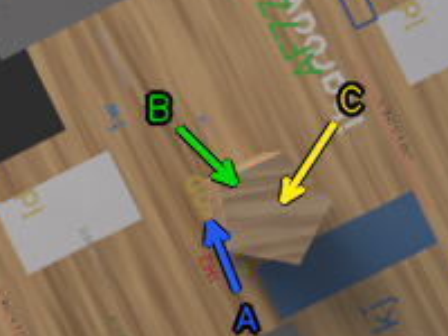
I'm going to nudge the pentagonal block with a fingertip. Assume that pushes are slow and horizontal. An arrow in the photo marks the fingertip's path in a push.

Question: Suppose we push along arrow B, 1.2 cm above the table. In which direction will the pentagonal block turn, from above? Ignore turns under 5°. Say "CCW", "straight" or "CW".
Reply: straight
